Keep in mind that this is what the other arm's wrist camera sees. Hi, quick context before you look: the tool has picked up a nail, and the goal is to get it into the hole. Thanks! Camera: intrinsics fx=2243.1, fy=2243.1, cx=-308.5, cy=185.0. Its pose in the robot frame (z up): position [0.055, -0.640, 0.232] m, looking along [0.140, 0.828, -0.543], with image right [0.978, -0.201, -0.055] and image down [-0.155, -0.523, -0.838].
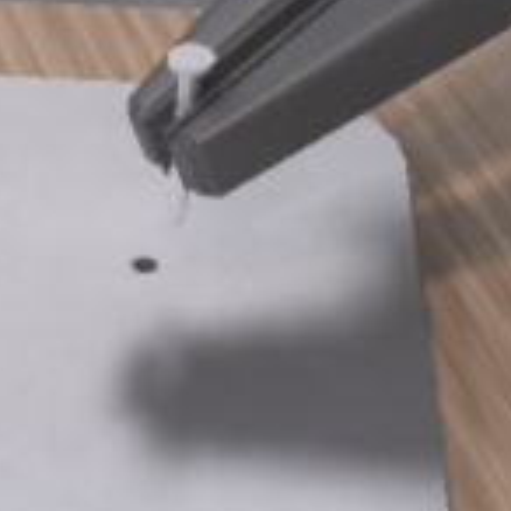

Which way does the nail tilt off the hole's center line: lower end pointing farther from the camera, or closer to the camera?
farther

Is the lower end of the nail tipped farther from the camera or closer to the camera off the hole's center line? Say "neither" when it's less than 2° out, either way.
farther

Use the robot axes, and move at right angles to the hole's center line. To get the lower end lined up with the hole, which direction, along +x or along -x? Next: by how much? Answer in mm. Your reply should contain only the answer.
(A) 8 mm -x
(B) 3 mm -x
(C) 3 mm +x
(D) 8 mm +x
B

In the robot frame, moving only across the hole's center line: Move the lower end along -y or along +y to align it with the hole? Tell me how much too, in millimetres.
+y, 2 mm

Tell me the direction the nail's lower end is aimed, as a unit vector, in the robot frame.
[0.01, 0.07, -1.00]

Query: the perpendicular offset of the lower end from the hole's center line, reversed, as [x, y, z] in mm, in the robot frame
[-3.3, 1.9, 0.0]

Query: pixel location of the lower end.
(174, 230)

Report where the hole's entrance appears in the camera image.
(144, 265)

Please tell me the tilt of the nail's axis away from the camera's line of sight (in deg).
52°

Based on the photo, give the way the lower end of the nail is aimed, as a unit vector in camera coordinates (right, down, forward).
[0.05, 0.80, 0.60]

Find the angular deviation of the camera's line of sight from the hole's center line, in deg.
55°

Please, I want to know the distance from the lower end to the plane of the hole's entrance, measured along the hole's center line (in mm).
6 mm

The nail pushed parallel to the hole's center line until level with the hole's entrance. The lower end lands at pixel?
(172, 268)

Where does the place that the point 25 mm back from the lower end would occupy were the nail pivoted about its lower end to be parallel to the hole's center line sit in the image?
(186, 76)

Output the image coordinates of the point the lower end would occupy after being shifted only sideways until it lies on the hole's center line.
(147, 227)
